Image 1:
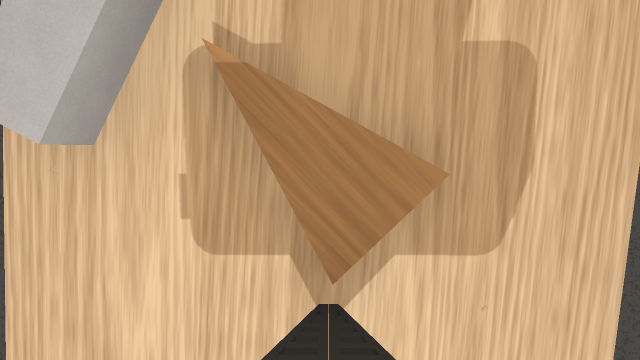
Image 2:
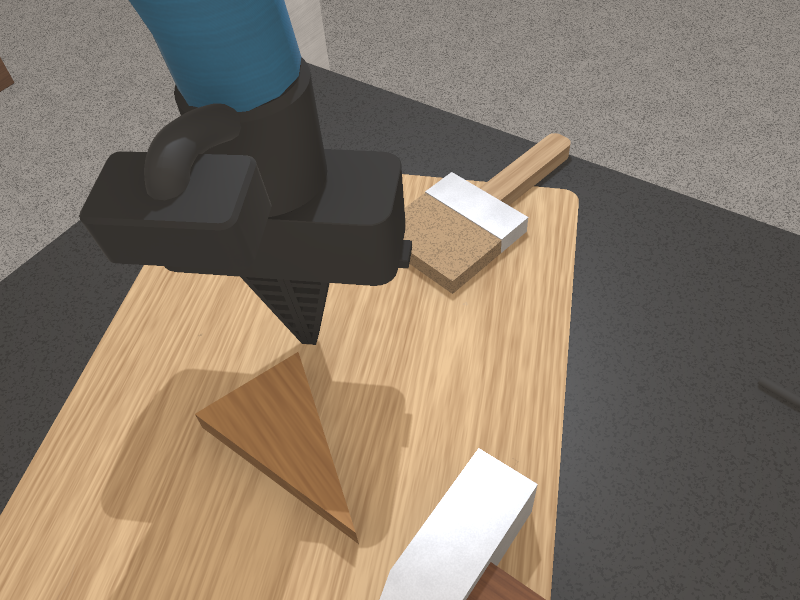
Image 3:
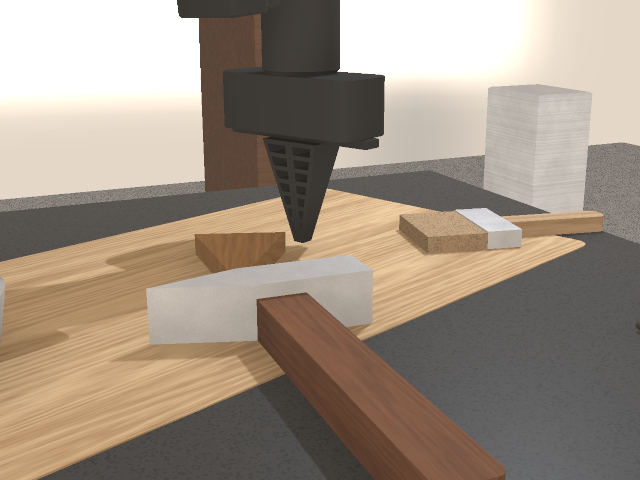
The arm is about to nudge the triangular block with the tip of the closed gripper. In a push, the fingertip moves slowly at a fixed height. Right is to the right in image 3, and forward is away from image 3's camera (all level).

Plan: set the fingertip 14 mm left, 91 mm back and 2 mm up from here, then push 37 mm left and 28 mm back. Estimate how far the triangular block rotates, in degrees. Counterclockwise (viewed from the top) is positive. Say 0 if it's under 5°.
-15
